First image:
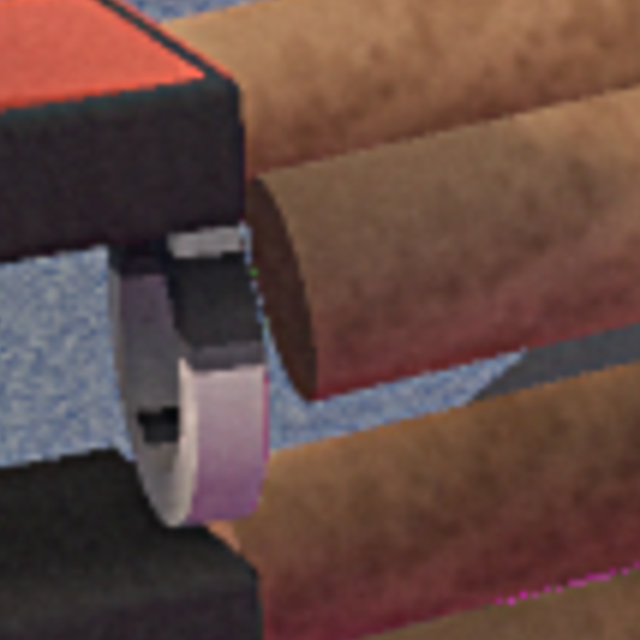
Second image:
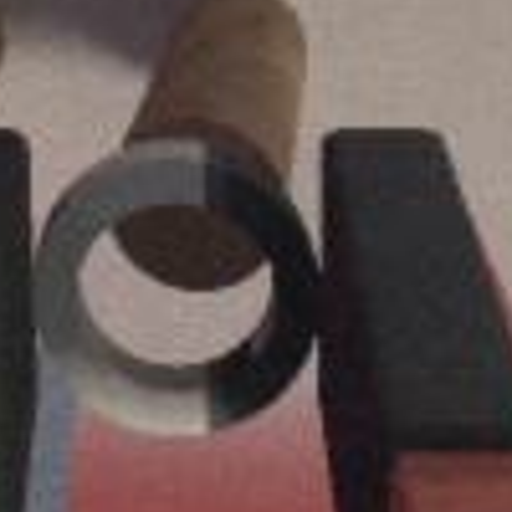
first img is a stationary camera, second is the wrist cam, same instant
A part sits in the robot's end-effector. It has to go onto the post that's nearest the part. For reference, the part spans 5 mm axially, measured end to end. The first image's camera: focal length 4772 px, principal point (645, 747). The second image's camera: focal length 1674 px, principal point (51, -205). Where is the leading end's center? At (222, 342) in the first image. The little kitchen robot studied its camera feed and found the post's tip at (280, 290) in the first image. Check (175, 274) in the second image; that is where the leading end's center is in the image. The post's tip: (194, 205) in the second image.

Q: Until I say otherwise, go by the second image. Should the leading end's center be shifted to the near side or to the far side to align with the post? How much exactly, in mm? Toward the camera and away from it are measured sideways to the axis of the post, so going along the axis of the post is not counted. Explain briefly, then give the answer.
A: The second image: leading end at (175, 274), post at (194, 205)
The first image: leading end at (222, 342), post at (280, 290)
Let g be the gap along the axis, d the offset away from the second image's camera, and s the offset to the right in the second image
s ≈ 0.1 mm
In the second image it looks 5.7 mm out along the axis: 0.37 g + 0.93 d = 5.7
In the first image it looks 4.5 mm out along the axis: 0.98 g - 0.16 d - 0.12 s = 4.5
Solving: g = 5.3 mm, d = 4.0 mm
Final answer: 4.0 mm to the near side

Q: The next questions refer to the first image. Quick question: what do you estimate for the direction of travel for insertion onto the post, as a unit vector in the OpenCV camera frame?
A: [0.94, -0.25, 0.25]

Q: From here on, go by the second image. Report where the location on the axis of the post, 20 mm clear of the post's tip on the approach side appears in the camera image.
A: (165, 304)

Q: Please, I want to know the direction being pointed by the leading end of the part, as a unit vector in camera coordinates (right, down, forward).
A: [0.07, -0.13, 0.99]

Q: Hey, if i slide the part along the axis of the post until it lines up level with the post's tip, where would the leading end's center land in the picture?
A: (182, 249)

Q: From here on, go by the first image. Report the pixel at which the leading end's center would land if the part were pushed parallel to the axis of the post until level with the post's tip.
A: (299, 323)

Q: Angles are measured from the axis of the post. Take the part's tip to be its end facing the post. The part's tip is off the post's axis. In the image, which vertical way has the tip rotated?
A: Down

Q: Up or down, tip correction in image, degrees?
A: Up 6°

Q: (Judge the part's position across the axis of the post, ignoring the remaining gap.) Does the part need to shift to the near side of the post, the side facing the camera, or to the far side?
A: far
